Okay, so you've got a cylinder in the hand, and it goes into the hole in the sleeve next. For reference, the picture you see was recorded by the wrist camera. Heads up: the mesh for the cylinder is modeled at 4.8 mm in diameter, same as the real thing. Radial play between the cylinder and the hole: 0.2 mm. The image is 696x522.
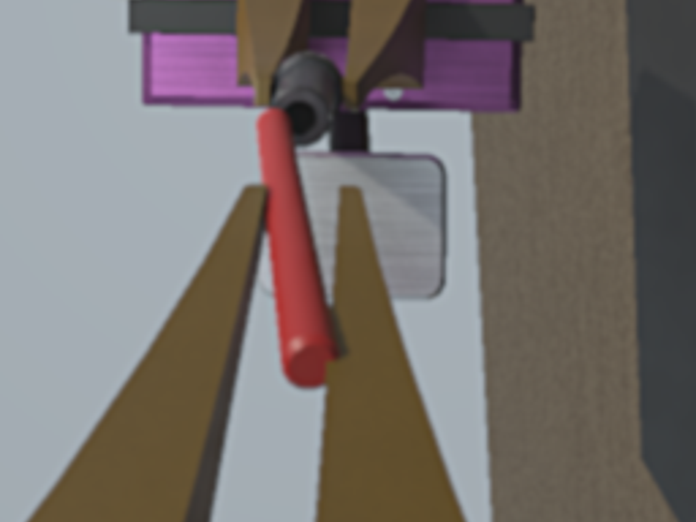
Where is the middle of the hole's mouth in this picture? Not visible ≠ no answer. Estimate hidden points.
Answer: [299, 117]
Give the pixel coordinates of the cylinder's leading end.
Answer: [272, 123]
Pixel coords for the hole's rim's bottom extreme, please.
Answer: [299, 135]
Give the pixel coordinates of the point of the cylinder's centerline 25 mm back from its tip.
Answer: [282, 185]
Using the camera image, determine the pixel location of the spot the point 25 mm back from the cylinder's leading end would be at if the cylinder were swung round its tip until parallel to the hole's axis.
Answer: [253, 166]
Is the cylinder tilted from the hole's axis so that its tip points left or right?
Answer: left
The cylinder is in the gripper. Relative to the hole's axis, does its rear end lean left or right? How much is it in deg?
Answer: 8° right
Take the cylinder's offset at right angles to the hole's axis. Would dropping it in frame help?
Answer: No
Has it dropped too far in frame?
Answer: Yes
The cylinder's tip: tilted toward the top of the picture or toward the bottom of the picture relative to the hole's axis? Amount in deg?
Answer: 5° up
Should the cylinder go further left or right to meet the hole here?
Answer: right
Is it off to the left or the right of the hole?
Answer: left
